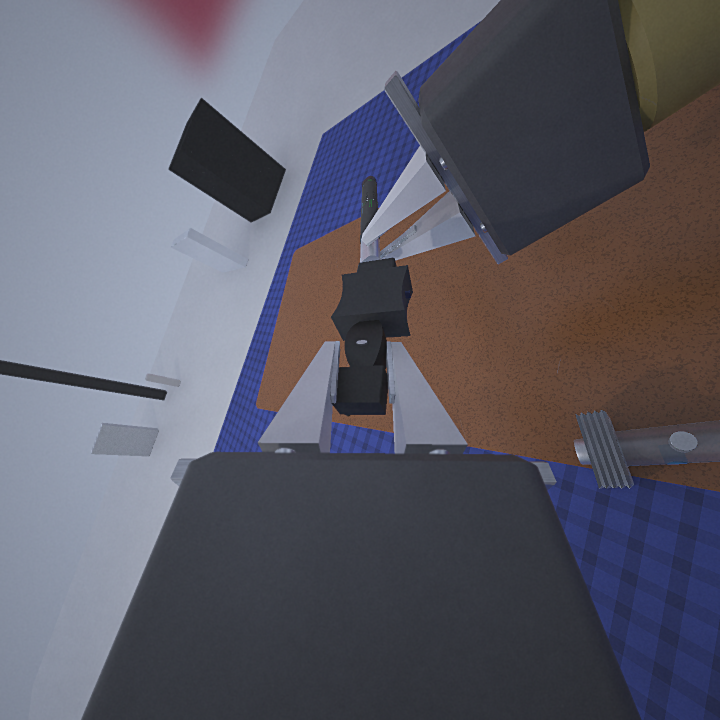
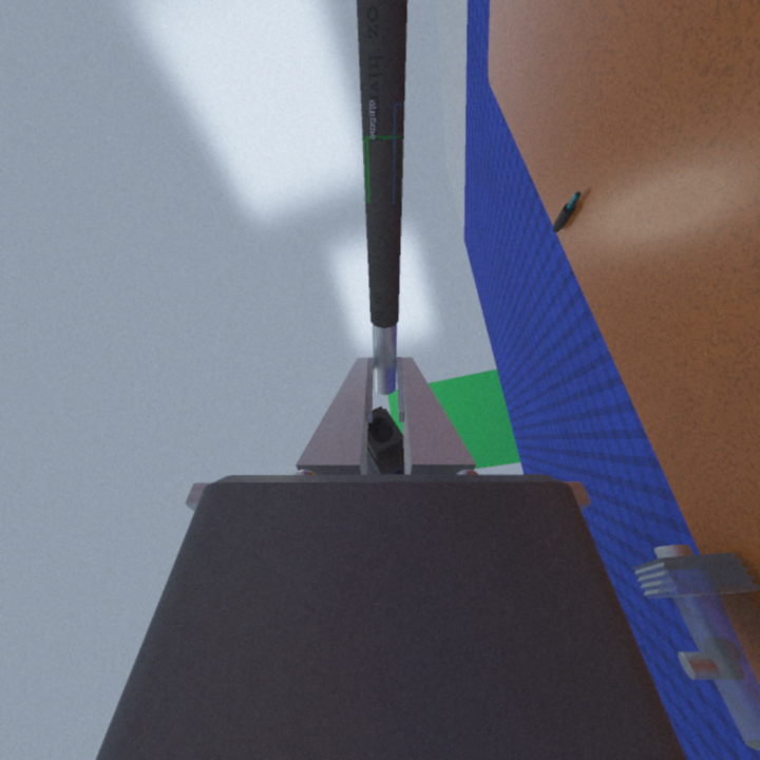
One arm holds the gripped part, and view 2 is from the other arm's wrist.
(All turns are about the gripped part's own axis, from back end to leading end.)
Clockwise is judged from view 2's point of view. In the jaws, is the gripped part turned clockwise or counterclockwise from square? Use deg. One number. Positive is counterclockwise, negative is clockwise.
-16
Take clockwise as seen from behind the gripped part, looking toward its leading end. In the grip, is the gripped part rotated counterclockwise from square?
Yes
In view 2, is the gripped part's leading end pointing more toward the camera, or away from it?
Toward
